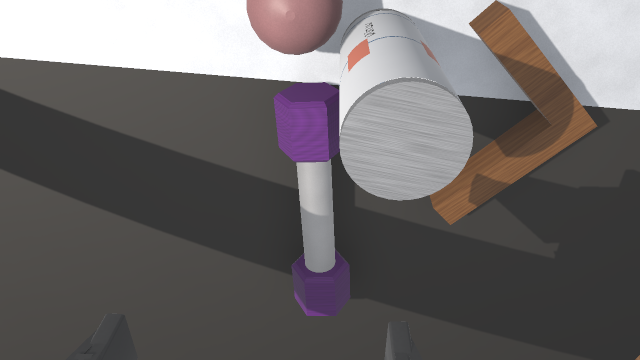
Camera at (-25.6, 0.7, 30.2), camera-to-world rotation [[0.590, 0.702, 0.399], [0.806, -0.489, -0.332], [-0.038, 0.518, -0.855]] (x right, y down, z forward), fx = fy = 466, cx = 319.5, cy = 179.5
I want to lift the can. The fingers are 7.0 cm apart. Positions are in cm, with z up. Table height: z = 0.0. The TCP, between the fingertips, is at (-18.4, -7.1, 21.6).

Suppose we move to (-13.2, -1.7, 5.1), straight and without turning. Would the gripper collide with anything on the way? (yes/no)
yes

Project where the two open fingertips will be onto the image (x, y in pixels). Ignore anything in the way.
(369, 125) and (490, 127)
